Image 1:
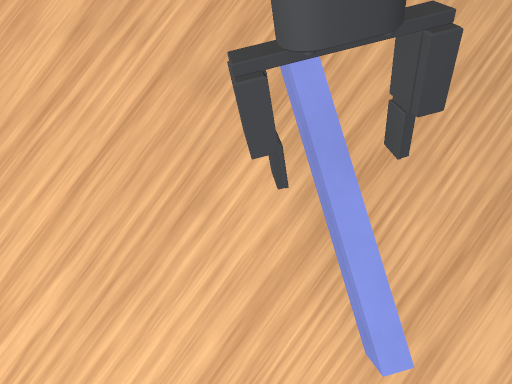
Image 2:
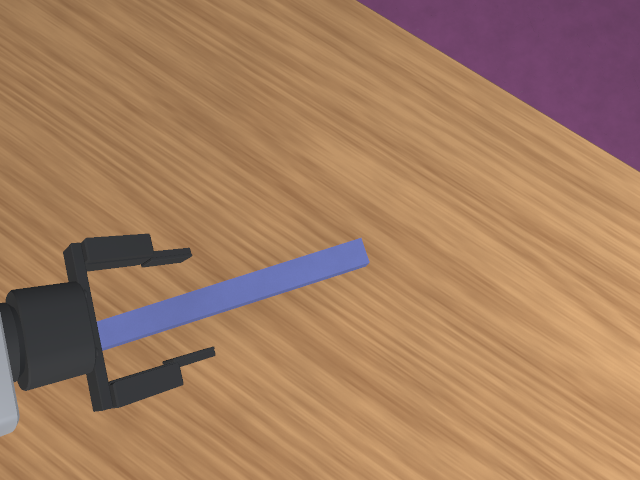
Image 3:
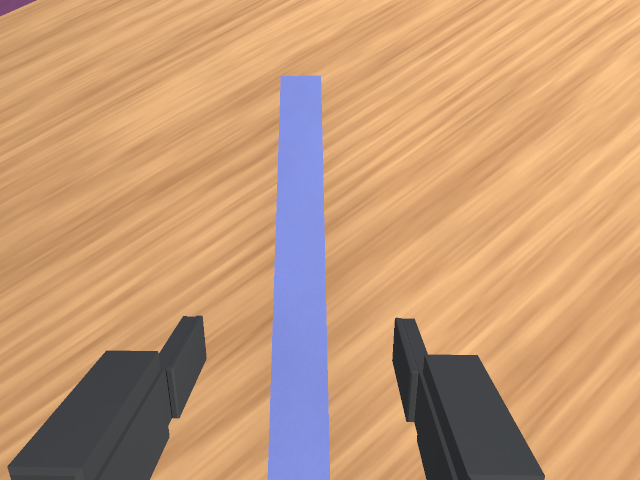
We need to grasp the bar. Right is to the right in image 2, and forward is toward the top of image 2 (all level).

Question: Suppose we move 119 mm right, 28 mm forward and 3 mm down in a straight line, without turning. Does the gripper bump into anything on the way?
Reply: No.
